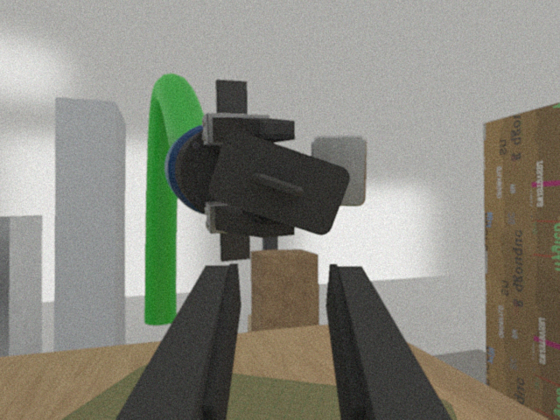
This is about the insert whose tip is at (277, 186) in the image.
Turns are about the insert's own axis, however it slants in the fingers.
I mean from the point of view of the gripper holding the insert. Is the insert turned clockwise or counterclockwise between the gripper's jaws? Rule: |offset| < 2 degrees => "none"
counterclockwise
